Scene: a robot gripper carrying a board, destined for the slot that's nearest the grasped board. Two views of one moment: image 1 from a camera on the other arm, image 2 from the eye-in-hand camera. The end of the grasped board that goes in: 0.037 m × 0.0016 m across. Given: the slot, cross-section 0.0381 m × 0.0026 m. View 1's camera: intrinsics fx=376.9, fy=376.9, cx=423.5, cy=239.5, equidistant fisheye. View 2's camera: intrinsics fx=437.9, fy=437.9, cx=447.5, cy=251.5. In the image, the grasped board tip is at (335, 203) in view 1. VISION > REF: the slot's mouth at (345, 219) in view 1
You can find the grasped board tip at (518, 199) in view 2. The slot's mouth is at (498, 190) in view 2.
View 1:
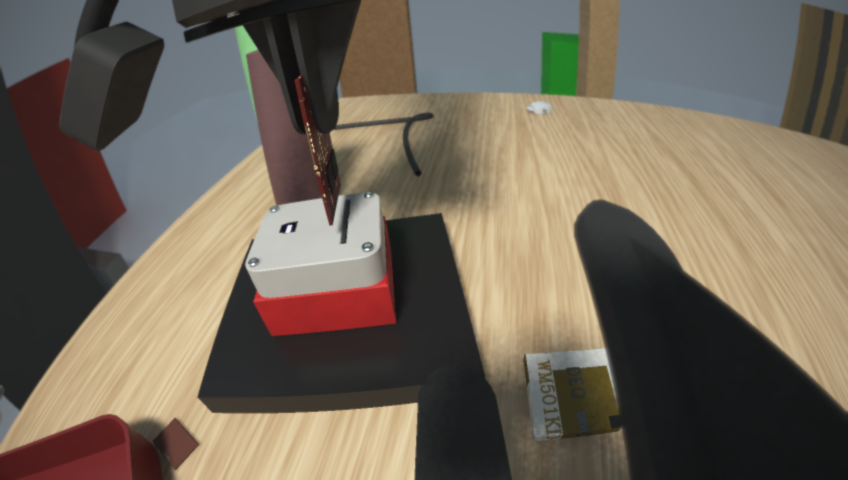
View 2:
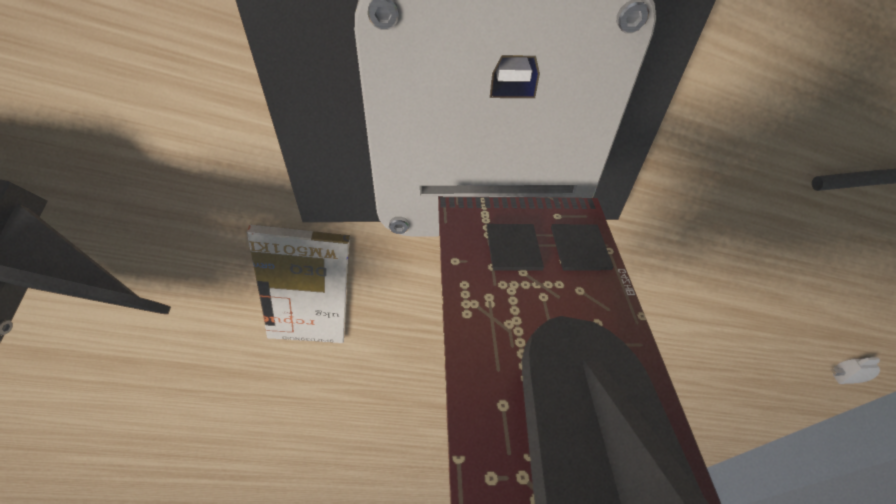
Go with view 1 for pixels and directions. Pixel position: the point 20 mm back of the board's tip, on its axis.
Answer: (326, 166)
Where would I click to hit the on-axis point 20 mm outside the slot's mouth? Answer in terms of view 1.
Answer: (337, 182)
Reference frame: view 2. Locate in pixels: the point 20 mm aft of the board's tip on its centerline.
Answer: (532, 265)
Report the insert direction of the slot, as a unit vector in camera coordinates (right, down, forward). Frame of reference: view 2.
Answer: [-0.04, -0.75, 0.67]
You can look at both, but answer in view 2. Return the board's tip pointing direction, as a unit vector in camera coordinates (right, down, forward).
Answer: [-0.04, -0.75, 0.67]
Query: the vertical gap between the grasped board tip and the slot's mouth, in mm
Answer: 7
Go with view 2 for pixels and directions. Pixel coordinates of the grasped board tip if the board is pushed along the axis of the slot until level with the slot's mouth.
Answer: (513, 178)
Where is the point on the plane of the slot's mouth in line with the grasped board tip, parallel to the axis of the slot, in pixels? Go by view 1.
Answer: (338, 216)
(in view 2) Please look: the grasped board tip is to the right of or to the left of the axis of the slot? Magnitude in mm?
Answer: 4 mm right
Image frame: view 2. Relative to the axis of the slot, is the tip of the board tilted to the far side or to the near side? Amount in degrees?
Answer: 0°
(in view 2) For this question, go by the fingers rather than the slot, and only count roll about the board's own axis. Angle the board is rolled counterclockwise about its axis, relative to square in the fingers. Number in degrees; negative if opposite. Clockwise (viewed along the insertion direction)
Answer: 17
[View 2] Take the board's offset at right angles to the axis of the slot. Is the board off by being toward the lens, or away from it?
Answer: Toward the lens, 3 mm.
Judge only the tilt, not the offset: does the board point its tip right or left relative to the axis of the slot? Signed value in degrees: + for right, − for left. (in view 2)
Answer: 0
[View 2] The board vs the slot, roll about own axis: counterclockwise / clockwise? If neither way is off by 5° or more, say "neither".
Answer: neither
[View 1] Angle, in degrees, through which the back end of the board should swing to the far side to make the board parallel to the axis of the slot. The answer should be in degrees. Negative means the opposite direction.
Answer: 0
